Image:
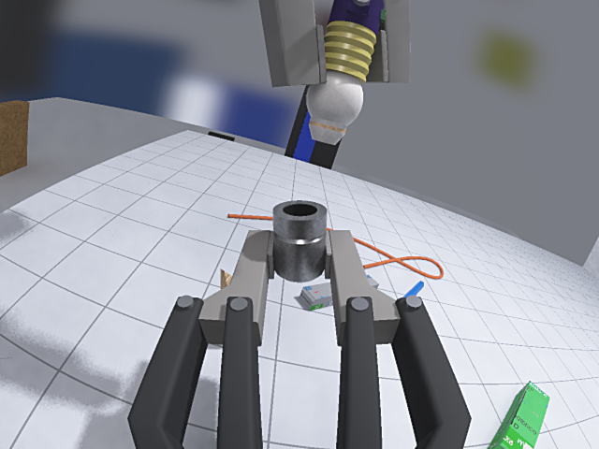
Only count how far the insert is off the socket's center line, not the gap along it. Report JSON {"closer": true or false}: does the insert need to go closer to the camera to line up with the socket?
{"closer": false}

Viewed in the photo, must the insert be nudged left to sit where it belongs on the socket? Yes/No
Yes

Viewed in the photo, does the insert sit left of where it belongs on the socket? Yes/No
No

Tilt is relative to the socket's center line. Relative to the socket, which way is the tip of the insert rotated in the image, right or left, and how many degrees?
Left, 13 degrees

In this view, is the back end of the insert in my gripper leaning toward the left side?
No

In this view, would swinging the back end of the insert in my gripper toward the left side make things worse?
No

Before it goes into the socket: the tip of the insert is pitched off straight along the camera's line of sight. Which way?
Toward the lens

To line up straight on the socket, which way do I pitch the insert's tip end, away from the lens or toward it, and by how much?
Away from the lens, 6°

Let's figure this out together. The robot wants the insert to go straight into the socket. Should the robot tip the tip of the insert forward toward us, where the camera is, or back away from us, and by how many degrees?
Back away from us, 6 degrees.
